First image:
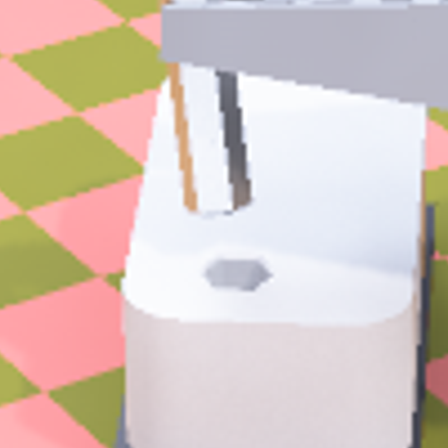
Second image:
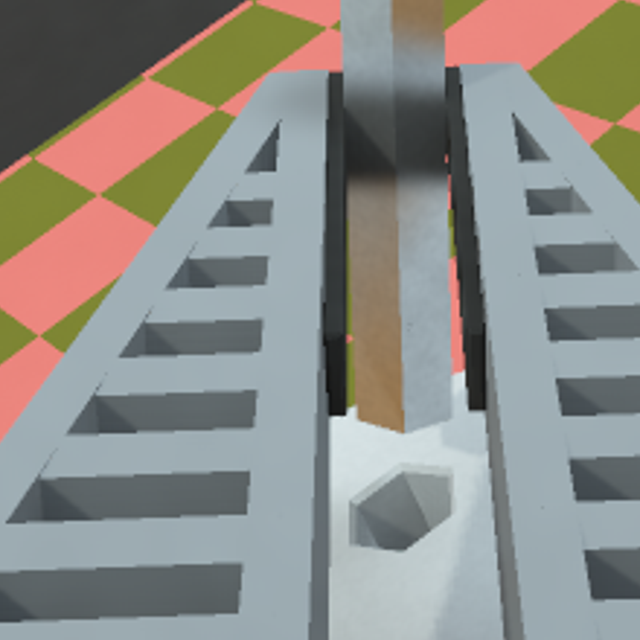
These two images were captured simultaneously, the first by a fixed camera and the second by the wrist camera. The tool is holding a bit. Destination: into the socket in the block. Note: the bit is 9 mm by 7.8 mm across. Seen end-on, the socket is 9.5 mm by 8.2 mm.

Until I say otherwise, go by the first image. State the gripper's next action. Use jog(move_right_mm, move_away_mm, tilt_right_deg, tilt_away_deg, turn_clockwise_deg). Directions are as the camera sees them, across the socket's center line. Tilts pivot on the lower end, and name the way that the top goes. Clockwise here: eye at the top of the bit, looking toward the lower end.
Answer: jog(2.2, -3.4, 7, -20, 0)
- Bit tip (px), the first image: (219, 211)
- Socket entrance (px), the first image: (236, 271)
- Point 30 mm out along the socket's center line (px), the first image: (235, 69)
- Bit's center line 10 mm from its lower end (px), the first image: (210, 136)
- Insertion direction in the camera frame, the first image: [0.02, 0.88, 0.47]
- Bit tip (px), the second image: (404, 409)
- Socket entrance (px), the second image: (401, 506)
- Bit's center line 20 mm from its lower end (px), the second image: (398, 185)
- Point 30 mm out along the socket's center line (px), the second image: (258, 221)
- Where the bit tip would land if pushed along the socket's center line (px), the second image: (436, 474)
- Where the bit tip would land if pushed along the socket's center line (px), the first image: (220, 258)
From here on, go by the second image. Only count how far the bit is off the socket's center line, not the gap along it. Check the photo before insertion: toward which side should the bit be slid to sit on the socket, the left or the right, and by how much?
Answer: The left, 3.7 mm
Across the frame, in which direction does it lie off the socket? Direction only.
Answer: right
